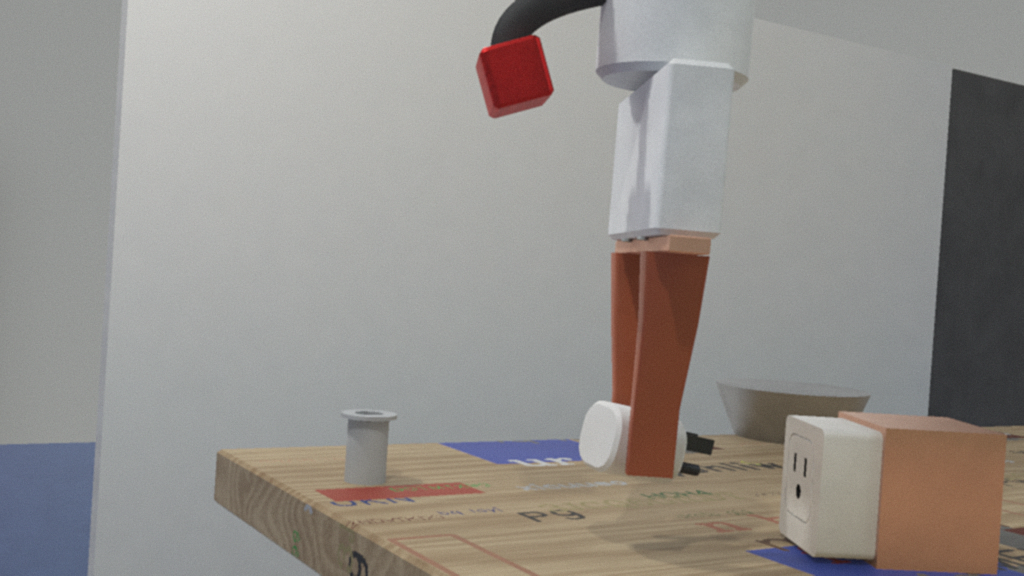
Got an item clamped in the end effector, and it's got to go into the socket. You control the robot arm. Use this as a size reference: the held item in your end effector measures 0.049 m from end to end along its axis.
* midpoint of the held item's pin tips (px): (701, 456)
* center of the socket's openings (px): (799, 477)
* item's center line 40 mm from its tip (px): (617, 439)
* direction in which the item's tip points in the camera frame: [0.89, 0.23, 0.38]
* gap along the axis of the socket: 42.0 mm
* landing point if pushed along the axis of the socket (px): (800, 462)
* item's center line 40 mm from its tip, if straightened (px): (605, 451)
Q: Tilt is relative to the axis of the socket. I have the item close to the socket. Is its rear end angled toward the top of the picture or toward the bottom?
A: Top
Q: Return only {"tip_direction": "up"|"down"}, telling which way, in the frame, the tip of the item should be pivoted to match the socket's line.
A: {"tip_direction": "up"}
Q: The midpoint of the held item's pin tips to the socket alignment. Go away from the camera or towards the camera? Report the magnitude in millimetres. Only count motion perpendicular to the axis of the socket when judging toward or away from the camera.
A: away, 1.8 mm
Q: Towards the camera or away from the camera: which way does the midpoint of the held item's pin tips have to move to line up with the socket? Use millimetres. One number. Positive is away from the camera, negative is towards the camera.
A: 1.8
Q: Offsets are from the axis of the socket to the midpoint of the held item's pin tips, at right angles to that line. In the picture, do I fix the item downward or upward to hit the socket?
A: Fix it downward in the picture.
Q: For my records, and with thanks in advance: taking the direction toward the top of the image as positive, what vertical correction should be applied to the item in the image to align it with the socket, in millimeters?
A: -6.2 mm
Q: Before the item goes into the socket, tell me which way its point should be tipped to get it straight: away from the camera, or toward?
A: Toward
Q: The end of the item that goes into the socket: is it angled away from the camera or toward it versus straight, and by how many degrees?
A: Away from the camera, 20°
